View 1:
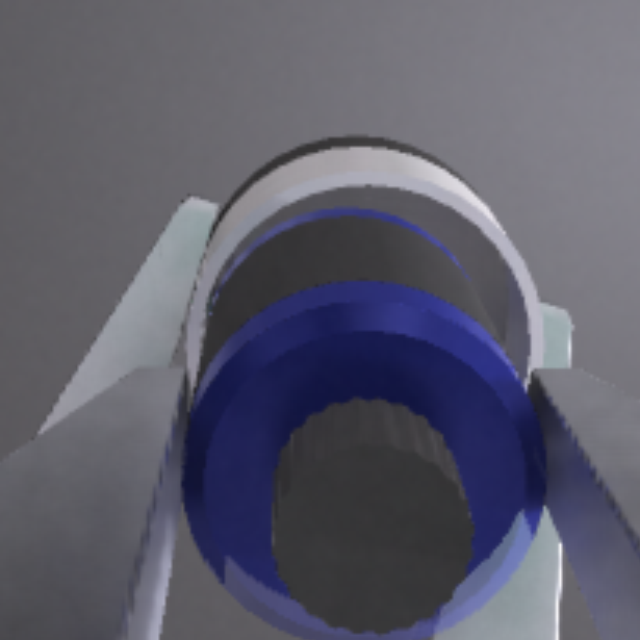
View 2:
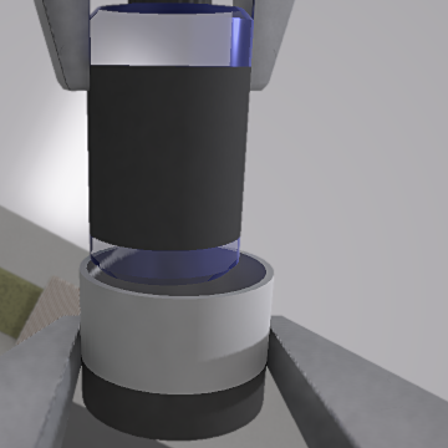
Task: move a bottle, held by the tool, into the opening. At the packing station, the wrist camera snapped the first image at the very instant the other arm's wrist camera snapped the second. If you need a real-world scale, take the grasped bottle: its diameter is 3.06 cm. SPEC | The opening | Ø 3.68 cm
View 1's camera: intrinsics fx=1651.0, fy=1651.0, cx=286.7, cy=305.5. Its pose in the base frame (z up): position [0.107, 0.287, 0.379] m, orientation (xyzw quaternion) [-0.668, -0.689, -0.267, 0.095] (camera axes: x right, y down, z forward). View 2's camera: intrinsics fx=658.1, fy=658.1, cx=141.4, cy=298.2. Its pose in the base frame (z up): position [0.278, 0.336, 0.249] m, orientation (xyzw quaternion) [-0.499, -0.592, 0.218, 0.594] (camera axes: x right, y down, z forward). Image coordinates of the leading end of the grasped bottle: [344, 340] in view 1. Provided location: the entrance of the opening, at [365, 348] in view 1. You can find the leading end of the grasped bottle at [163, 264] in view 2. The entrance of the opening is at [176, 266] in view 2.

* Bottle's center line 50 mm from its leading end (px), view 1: [366, 493]
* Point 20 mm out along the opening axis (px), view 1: [374, 400]
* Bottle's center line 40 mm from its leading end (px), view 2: [168, 58]
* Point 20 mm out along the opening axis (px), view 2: [179, 168]
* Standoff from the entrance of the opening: 0.2 mm
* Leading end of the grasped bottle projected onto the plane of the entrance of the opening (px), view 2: [163, 265]
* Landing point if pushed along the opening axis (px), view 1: [344, 340]
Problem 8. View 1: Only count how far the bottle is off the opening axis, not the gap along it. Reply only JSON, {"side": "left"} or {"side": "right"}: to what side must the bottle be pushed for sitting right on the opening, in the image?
{"side": "right"}
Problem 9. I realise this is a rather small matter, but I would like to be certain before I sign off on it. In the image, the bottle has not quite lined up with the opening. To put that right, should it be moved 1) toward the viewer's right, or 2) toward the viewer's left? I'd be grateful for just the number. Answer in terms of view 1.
1
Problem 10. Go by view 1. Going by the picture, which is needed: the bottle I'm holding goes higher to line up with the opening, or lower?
lower
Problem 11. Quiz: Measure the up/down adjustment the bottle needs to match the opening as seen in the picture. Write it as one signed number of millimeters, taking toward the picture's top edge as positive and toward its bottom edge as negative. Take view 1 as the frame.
-1.0 mm
